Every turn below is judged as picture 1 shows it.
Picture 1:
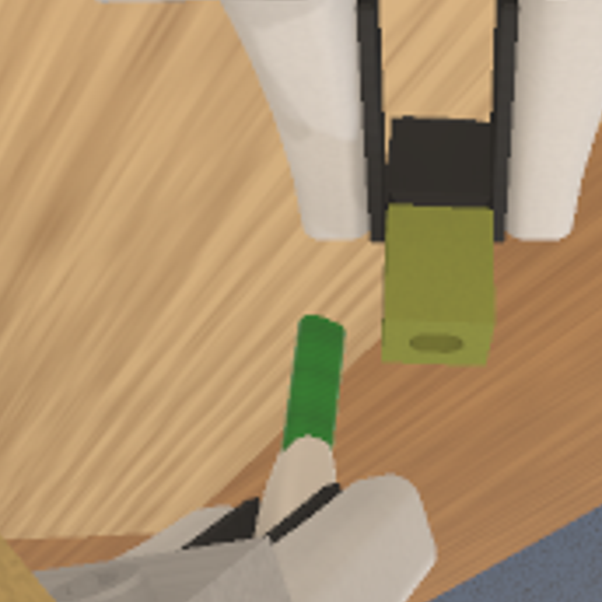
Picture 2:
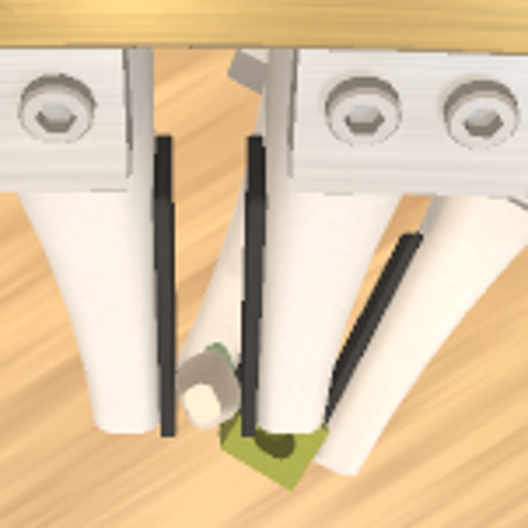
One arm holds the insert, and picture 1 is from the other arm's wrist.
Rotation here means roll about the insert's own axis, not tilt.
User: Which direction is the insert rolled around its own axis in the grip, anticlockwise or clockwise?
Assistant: Anticlockwise
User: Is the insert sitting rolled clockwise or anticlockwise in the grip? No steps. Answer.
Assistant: Anticlockwise
